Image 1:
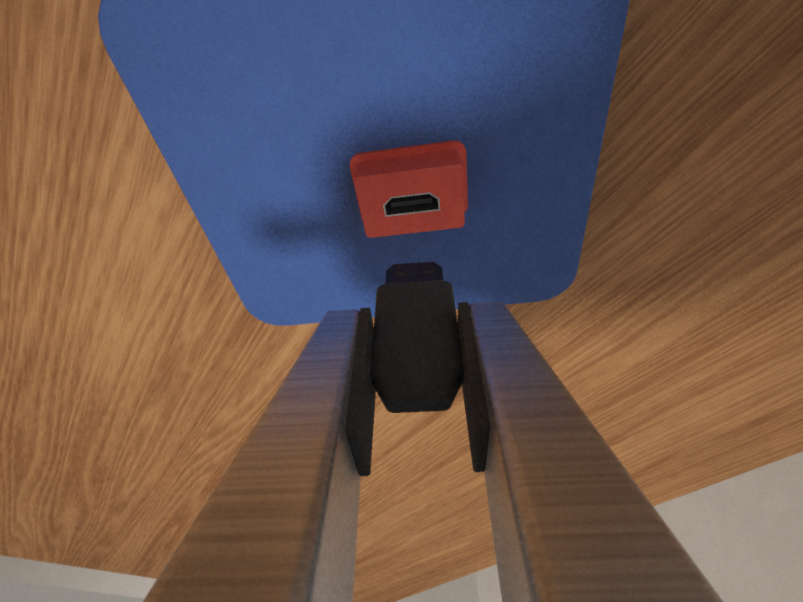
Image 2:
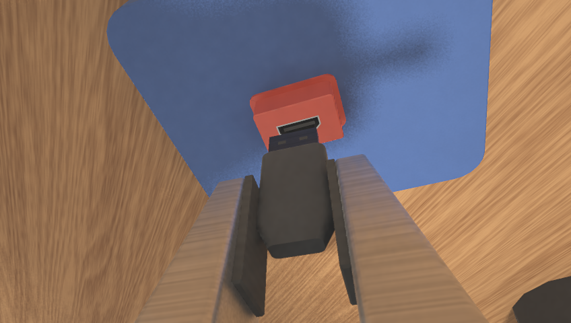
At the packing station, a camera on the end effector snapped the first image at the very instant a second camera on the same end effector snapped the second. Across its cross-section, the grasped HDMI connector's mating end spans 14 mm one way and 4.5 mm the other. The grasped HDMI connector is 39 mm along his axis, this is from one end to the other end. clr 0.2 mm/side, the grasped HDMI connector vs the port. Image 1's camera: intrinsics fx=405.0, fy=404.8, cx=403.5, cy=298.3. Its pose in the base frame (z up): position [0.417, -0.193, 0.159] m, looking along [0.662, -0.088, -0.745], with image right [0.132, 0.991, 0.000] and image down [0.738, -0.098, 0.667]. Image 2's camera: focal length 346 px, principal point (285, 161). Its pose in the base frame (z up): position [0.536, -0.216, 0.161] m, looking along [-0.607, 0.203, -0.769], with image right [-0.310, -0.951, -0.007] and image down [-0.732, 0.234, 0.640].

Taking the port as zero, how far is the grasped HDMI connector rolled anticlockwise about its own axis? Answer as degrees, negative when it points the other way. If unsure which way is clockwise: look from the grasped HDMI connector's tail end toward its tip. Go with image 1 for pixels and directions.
-3
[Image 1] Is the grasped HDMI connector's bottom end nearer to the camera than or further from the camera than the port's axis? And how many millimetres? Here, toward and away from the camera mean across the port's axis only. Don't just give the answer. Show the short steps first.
Image 1: tip at (414, 269), port at (411, 204)
Image 2: tip at (294, 137), port at (299, 127)
Let g be the gap along the axis, d the offset away from image 1's camera, and s the offset to the right in image 1
s ≈ 0.2 mm
In image 1 it looks 16.0 mm out along the axis: 0.48 g + 0.88 d = 16.0
In image 2 it looks 2.9 mm out along the axis: 0.56 g - 0.82 d + 0.13 s = 2.9
Solving: g = 17.7 mm, d = 8.6 mm
Answer: 8.6 mm further
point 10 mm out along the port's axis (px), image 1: (411, 223)
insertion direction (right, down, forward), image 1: [0.00, -0.67, 0.74]
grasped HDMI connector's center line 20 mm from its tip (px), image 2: (295, 184)
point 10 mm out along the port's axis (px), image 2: (300, 144)
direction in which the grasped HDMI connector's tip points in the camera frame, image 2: [0.01, -0.64, 0.77]
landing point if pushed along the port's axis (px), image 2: (293, 106)
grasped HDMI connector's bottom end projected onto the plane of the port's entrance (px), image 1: (412, 231)
